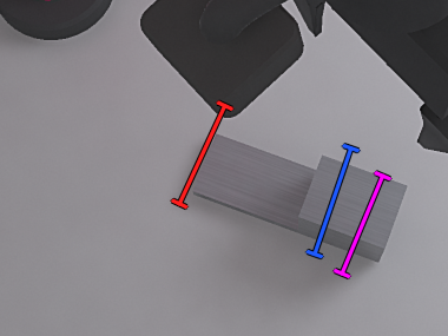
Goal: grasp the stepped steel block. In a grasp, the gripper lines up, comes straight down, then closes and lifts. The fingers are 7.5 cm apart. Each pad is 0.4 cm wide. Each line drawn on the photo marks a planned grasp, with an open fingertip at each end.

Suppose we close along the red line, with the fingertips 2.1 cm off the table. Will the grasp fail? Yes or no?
Yes
